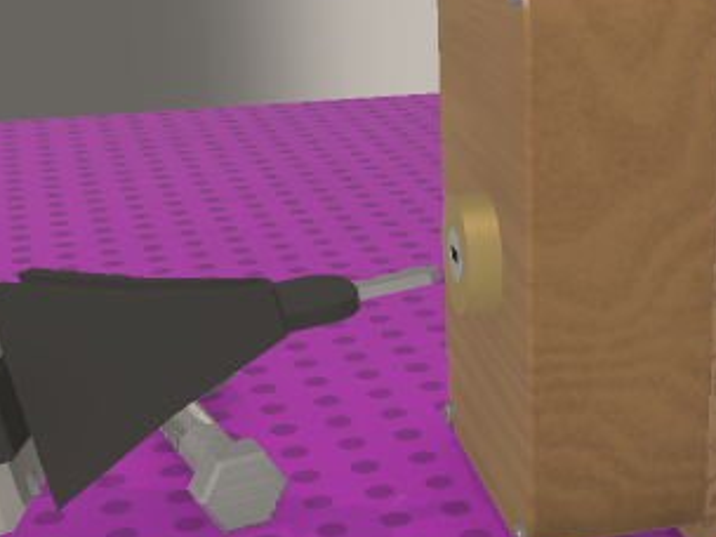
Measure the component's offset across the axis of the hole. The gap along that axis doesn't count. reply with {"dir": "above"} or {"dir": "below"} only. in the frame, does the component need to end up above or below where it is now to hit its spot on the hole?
{"dir": "above"}

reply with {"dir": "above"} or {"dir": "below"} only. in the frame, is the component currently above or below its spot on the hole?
{"dir": "below"}

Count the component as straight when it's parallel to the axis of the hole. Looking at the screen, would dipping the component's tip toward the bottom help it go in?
Yes

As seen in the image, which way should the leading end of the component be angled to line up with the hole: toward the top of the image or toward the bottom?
bottom

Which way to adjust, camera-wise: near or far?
Far.
